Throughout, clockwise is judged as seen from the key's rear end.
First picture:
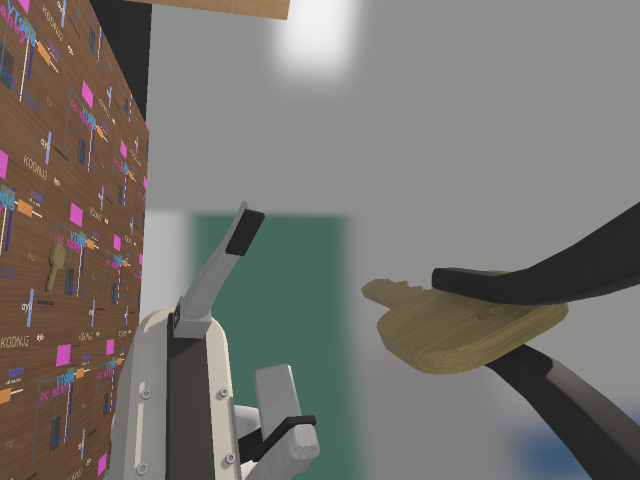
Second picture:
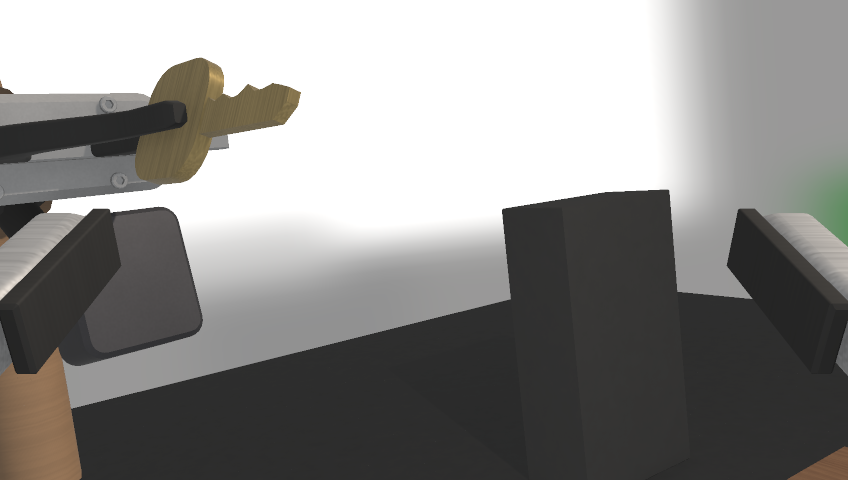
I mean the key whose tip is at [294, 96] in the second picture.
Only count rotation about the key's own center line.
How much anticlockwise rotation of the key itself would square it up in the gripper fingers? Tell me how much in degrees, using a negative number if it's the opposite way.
-22.8

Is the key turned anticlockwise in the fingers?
yes

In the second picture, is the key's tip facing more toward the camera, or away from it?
toward

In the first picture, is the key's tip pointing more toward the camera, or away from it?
away
